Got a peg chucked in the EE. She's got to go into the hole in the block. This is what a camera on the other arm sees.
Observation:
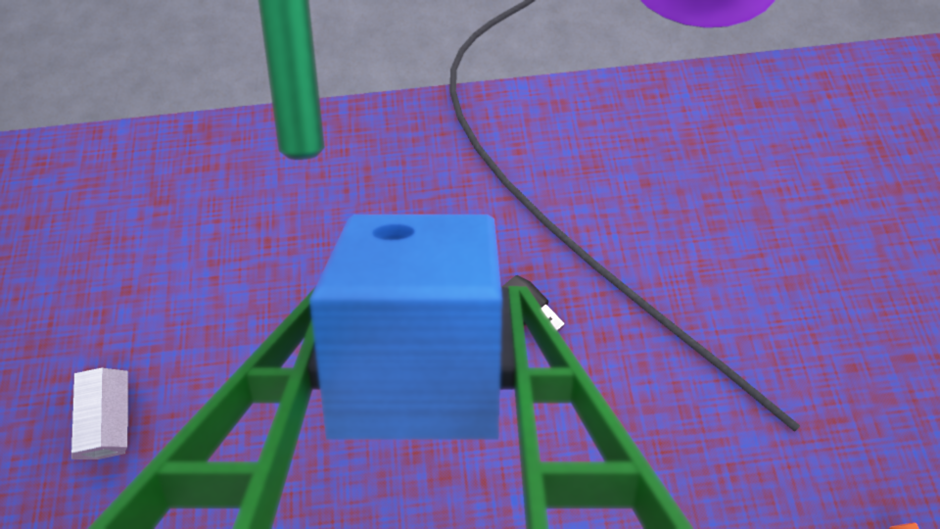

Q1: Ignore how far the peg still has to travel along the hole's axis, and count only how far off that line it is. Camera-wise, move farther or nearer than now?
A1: Farther
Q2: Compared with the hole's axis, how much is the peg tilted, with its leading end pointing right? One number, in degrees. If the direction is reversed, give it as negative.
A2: 1
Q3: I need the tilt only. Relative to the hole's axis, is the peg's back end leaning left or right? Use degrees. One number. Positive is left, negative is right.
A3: 1
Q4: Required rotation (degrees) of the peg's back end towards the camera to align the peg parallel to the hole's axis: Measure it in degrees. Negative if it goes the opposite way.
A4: 1
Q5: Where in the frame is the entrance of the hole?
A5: (393, 232)
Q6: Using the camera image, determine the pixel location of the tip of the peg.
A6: (302, 155)
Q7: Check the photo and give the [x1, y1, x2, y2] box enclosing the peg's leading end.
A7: [287, 152, 317, 159]
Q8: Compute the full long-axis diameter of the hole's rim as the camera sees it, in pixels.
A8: 43 px
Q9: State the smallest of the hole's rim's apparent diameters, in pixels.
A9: 16 px
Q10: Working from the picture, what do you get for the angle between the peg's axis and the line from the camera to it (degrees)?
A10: 76 deg
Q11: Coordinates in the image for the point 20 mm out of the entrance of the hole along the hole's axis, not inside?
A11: (386, 91)
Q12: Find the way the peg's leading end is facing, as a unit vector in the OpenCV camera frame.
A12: [0.02, 0.91, 0.41]
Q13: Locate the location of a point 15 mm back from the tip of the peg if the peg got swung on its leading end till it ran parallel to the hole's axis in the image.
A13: (288, 28)
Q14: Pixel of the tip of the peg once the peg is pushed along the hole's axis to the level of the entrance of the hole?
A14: (313, 254)
